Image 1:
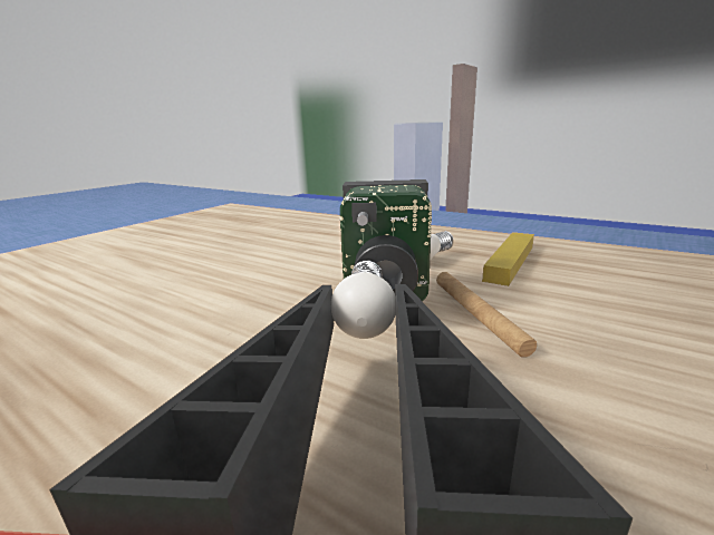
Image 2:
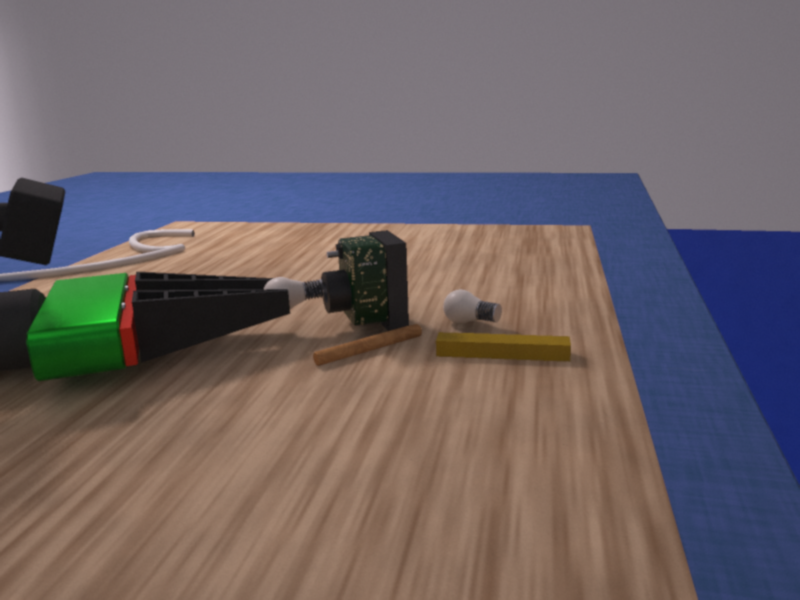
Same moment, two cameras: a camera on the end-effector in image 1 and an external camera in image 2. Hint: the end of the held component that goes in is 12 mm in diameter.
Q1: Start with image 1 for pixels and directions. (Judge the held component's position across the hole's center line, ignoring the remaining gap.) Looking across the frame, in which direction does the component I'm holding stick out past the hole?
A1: To the left.
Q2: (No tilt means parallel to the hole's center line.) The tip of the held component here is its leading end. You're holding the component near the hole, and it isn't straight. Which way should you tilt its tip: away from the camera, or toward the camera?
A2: away
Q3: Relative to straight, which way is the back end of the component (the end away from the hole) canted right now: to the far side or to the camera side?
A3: Far side
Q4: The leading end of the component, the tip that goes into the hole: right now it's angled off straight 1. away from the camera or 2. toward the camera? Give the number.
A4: 2
